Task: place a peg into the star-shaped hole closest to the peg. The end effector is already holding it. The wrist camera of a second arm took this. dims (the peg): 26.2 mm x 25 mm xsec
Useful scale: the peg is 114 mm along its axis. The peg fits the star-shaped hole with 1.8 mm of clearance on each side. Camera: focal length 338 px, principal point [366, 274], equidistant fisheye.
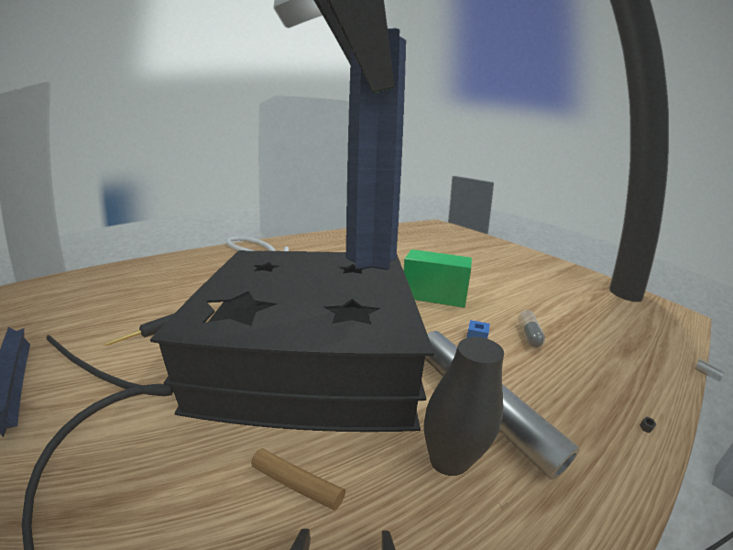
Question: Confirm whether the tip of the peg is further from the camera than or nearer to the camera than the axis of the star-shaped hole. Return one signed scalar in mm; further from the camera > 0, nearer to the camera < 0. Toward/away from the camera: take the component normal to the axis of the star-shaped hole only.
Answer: -3

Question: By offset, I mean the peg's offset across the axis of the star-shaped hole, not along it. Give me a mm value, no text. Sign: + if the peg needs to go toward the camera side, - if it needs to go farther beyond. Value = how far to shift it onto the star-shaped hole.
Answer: -3

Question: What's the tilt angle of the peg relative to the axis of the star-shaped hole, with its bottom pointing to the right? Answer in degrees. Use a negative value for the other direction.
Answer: 0

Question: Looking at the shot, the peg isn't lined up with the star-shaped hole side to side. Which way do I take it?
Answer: Left
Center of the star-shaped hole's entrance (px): [351, 311]
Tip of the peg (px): [371, 263]
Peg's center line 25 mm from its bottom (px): [373, 214]
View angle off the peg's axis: 70°
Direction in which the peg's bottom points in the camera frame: [-0.03, 0.93, 0.37]
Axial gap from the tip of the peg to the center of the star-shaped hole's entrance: 29 mm
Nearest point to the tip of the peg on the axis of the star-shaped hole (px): [353, 261]
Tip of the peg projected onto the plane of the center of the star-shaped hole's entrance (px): [369, 314]
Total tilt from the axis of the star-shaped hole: 1°
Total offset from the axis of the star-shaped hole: 10 mm
